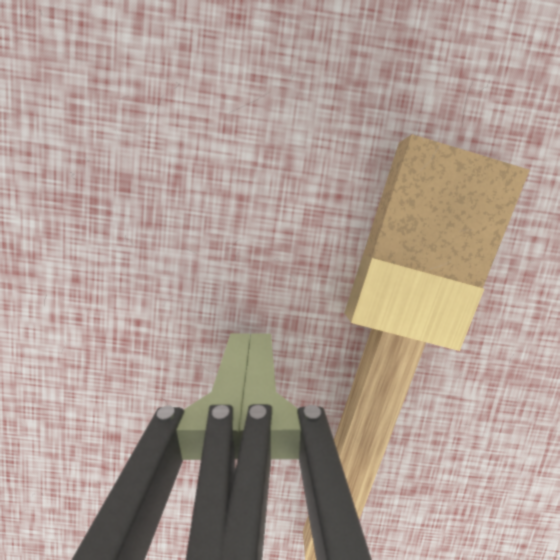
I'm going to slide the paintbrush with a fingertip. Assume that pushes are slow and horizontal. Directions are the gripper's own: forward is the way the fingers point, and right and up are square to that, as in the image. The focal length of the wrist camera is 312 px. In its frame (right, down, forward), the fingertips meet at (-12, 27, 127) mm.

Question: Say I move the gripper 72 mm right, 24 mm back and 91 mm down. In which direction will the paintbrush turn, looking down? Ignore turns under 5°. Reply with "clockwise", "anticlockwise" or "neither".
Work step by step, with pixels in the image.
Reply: The push goes from (251, 345) to (408, 535).
In the image, it goes mostly down.
The center of mass is at (396, 339).
The push's line passes left of the center of mass.
Pushing down, left of the center of mass, turns it counterclockwise.
Answer: anticlockwise

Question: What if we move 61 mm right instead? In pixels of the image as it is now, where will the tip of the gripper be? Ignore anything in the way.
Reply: (399, 345)
